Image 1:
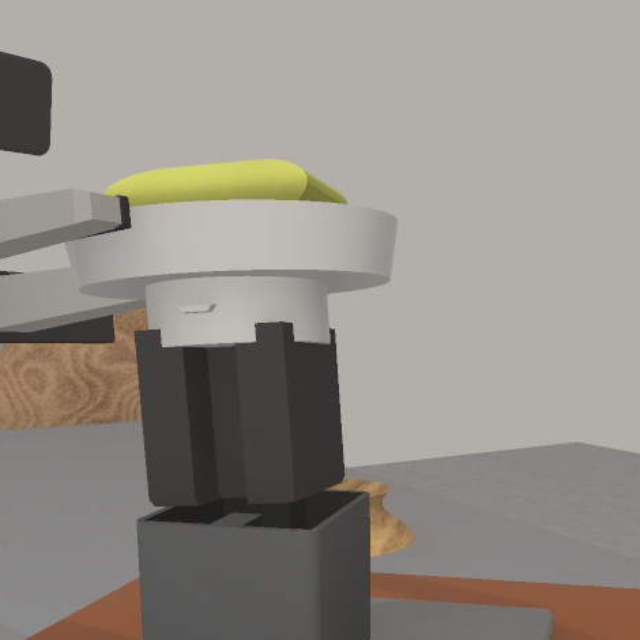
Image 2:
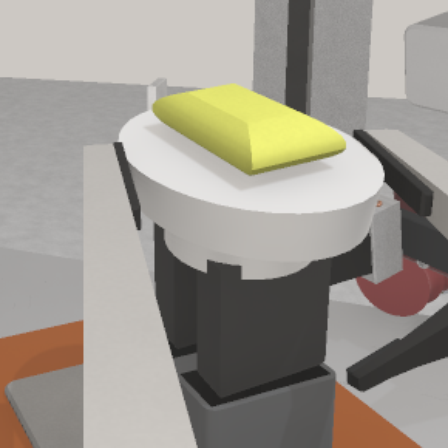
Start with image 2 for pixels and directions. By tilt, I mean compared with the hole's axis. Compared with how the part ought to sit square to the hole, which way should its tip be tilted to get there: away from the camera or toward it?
Toward it

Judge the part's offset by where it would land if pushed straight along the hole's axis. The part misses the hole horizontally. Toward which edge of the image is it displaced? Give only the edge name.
right

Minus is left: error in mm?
1.1 mm

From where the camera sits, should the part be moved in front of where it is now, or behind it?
behind

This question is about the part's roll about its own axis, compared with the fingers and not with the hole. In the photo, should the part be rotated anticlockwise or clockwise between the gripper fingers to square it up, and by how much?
It should be rotated 21° clockwise between the fingers.

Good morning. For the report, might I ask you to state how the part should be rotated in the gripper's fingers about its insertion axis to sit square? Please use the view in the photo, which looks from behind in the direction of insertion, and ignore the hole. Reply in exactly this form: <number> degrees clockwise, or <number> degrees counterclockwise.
21 degrees clockwise
